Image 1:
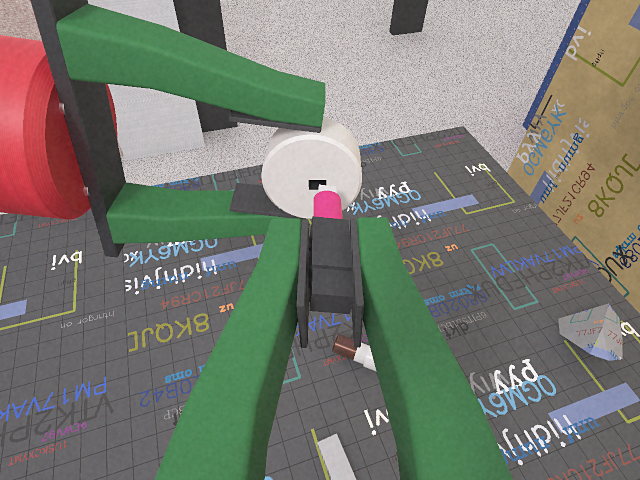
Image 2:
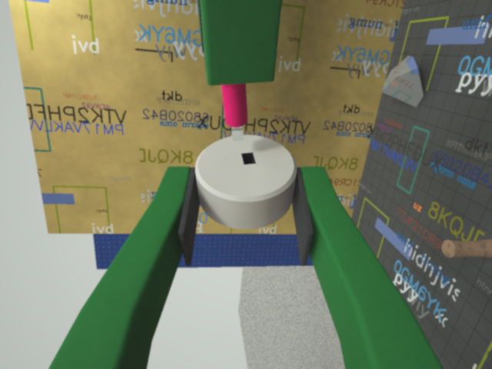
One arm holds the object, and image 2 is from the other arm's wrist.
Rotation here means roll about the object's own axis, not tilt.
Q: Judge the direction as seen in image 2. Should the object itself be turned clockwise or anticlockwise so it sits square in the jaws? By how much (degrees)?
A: 9 degrees anticlockwise
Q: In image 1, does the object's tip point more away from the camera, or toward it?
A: Away
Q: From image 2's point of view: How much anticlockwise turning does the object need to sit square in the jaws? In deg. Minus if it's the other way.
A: 9
